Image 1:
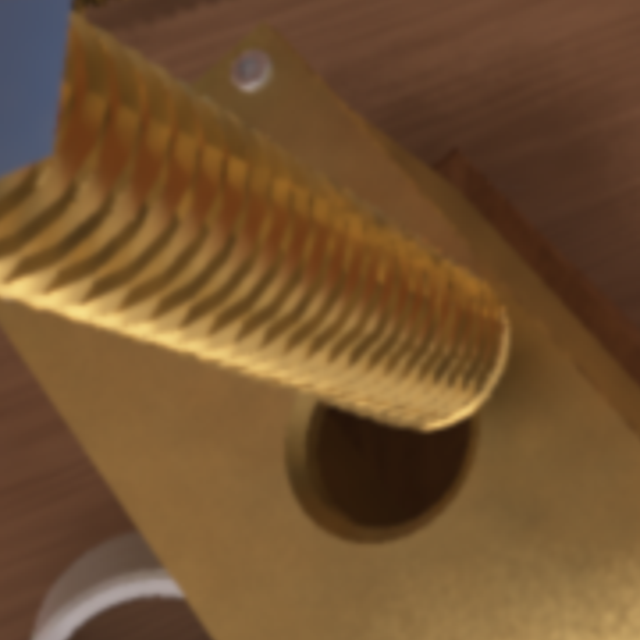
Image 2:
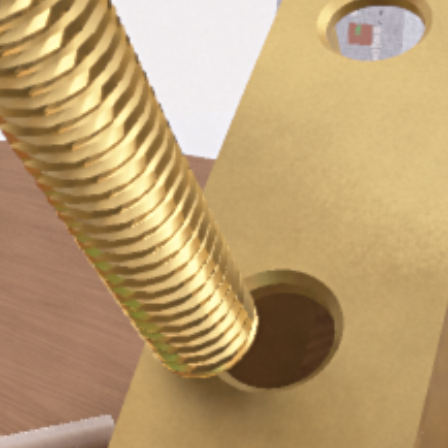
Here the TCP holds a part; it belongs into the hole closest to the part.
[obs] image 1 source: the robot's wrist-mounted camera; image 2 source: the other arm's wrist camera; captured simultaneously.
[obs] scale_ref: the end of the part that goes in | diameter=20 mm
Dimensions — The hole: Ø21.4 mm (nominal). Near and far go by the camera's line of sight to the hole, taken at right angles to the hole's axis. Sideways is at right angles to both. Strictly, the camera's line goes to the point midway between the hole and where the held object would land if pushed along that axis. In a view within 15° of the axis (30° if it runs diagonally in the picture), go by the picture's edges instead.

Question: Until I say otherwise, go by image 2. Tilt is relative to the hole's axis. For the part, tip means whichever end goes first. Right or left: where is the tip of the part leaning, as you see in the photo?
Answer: right
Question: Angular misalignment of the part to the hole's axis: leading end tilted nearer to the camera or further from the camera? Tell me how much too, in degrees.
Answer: Further, 1 deg
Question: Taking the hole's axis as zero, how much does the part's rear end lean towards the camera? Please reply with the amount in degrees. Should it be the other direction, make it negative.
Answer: 1
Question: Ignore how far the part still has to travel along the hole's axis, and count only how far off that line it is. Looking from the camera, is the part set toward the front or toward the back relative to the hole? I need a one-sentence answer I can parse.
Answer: It is set toward the back.
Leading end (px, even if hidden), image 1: (436, 348)
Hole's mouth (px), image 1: (381, 434)
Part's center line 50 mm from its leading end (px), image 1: (215, 242)
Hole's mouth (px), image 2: (272, 329)
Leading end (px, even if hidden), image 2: (205, 330)
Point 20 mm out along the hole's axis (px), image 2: (246, 264)
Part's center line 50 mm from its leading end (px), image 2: (104, 154)
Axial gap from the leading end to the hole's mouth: 1 mm
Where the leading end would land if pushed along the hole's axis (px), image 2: (206, 333)
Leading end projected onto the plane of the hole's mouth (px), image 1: (439, 349)
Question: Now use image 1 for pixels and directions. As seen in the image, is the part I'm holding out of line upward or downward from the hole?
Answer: upward
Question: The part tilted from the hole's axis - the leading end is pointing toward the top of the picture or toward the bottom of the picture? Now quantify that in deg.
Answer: Down, 1 deg
